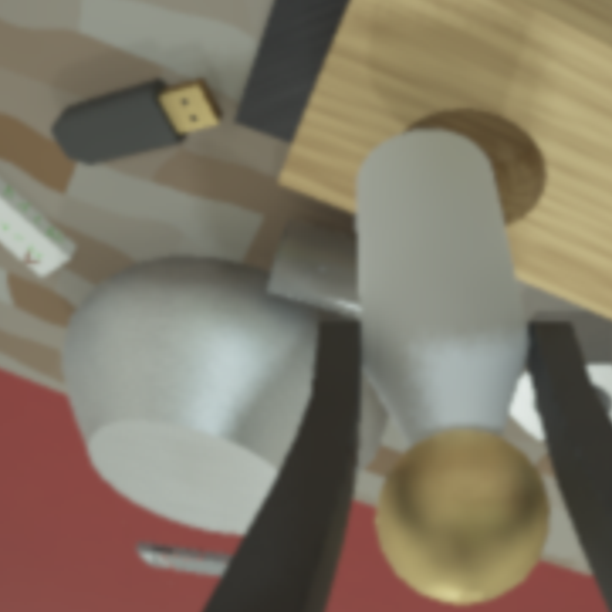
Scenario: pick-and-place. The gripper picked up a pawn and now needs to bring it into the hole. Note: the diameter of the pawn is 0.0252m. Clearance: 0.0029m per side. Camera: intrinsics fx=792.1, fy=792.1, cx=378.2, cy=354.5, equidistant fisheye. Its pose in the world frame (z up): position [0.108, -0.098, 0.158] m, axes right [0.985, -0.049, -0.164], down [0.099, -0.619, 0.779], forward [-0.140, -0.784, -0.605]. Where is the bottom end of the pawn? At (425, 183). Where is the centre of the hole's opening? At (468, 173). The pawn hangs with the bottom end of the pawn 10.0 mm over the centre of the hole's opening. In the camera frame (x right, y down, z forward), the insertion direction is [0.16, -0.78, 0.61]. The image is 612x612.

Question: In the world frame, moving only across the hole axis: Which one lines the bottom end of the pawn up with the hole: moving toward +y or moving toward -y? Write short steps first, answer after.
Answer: Move to the right ≈ 7.8 mm, along [0.99, -0.12, 0.00]
Move further from the camera ≈ 3.9 mm, along [-0.12, -0.99, 0.00]
y: 7.8 × -0.12 + 3.9 × -0.99 = -4.8 mm
=> -y
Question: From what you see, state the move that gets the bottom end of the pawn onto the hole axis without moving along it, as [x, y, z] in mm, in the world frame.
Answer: [7.2, -4.8, 0.0]
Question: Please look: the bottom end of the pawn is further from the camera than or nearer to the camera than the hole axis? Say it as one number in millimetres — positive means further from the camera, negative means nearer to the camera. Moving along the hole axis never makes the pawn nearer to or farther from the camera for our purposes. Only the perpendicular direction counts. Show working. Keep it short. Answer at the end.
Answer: Leading end at (425, 183), hole at (468, 173)
Gap along the axis ≈ 10.0 mm
Pushed straight in, it lands at (431, 151)
Its miss has a component of 15.8 px nearer to the camera
Scale that way ≈ 4.01 px/mm
Offset = 15.8 / 4.01 = 3.9 mm
=> -3.9
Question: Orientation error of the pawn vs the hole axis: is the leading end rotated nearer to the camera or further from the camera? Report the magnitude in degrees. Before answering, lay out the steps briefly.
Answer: If it were straight, the pawn would be seen about 40° from end-on
It's seen about 39° from end-on
Its back end leans 40 - 39 = 1° nearer to the camera, so its leading end points further from the camera
=> further, 1°
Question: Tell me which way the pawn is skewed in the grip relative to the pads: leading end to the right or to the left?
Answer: left
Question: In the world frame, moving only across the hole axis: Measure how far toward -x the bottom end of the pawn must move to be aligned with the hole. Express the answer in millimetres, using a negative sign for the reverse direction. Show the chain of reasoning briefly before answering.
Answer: Move to the right ≈ 7.8 mm, along [0.99, -0.12, 0.00]
Move further from the camera ≈ 3.9 mm, along [-0.12, -0.99, 0.00]
x: 7.8 × 0.99 + 3.9 × -0.12 = 7.3 mm
=> -7.3
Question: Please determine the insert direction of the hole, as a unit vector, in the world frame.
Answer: [0.00, 0.00, -1.00]
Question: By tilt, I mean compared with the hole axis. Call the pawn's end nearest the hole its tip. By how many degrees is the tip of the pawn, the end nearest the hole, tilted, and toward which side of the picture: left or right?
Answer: 11° to the left
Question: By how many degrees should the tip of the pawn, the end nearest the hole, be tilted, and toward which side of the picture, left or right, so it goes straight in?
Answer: 11° to the right
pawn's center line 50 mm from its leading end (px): (451, 407)
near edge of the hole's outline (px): (480, 110)
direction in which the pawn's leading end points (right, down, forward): [-0.04, -0.78, 0.63]
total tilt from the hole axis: 12°
